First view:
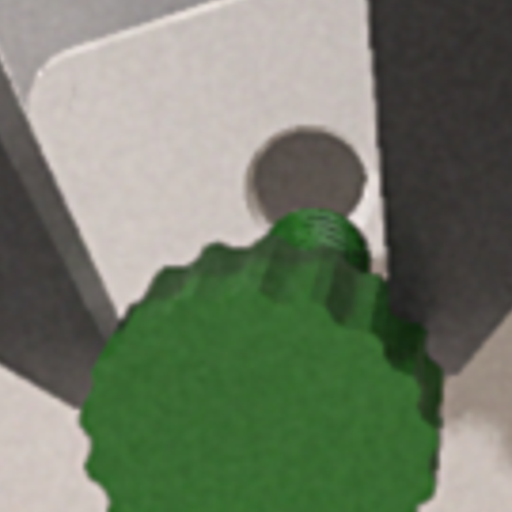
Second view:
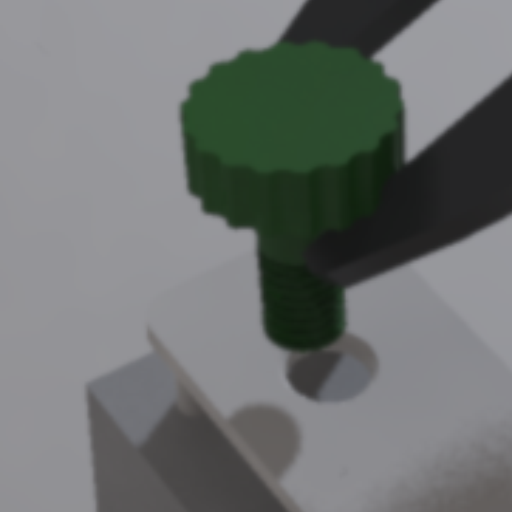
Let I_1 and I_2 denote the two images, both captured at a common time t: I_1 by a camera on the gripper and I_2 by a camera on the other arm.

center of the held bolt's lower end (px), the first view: (316, 259)
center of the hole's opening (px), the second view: (328, 366)
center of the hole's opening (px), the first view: (310, 189)
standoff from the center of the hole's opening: 8.4 mm
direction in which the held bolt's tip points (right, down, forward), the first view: [0.11, -0.50, 0.86]

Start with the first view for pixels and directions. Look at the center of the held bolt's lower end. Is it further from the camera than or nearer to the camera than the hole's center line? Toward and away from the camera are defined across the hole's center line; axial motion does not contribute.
further

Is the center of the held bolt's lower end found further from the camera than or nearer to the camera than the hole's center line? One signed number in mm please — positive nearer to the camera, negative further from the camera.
-3.2
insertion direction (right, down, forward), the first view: [-0.02, -0.48, 0.88]
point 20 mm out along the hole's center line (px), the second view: (332, 247)

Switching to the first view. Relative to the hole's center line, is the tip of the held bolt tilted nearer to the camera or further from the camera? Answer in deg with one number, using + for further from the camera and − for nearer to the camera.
-2
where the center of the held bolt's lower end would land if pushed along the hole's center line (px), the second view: (303, 374)
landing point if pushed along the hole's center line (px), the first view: (316, 223)
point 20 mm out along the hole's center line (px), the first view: (309, 279)
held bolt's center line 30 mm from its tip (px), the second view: (291, 113)
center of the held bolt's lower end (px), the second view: (304, 326)
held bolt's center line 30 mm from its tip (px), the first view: (259, 445)
